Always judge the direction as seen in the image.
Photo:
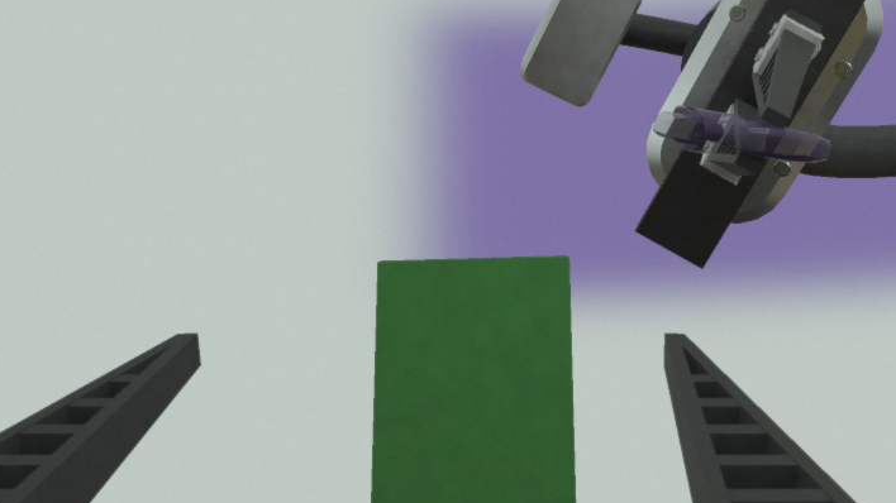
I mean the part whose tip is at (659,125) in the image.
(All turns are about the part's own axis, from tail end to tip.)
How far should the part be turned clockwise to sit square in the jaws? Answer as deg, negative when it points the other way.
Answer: +16.2
